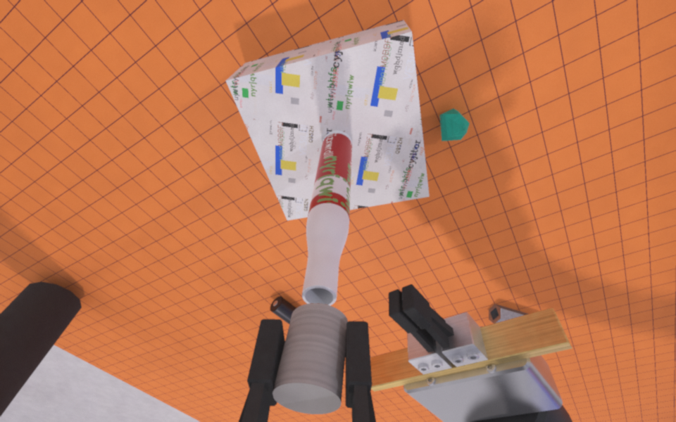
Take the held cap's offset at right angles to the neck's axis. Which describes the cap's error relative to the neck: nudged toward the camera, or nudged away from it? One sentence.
It's nudged toward the camera.
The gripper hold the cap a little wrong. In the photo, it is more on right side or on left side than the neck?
Right side
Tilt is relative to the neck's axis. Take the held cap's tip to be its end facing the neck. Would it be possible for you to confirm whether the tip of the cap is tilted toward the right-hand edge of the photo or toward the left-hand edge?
It is tilted toward the right-hand edge.
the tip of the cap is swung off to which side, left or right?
right
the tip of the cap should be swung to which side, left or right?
left
